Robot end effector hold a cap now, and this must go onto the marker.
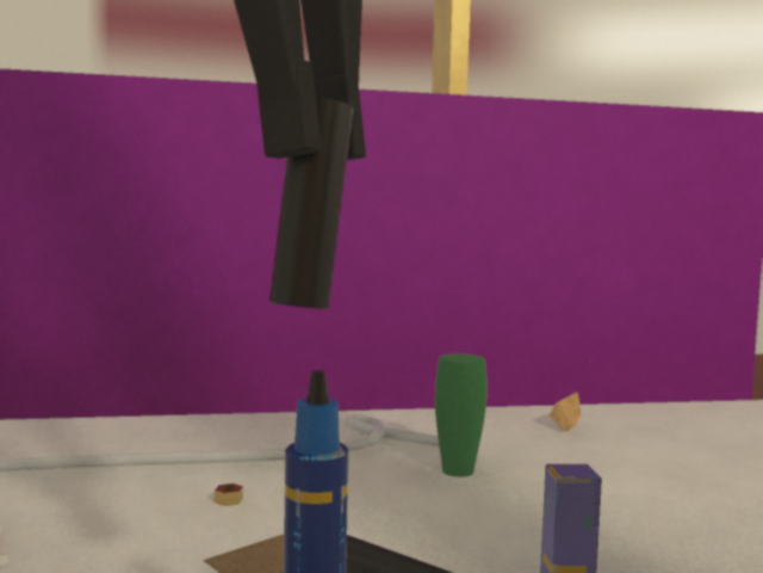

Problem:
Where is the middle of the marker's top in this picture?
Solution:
(318, 371)
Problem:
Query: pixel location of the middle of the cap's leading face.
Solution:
(299, 305)
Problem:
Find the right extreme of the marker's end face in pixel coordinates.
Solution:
(325, 371)
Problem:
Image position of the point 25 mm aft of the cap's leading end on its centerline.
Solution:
(310, 209)
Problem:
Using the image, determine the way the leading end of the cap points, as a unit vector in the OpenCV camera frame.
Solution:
[-0.12, 0.99, 0.01]
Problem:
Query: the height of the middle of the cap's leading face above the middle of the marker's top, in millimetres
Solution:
17
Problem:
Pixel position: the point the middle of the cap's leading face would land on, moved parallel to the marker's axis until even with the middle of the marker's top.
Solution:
(298, 370)
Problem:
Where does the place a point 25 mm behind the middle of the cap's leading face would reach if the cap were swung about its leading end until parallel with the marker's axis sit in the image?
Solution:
(300, 208)
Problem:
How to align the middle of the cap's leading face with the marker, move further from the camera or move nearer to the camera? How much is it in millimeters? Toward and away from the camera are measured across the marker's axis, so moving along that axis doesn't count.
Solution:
1 mm nearer
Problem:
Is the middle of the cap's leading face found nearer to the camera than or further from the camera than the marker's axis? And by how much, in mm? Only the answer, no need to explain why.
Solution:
1 mm further
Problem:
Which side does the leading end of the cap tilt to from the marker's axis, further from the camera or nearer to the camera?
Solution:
Nearer
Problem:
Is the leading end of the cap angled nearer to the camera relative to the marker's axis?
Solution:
Yes
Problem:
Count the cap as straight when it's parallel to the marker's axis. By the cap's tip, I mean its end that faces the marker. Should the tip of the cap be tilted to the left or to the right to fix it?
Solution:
The tip should be tilted to the right.
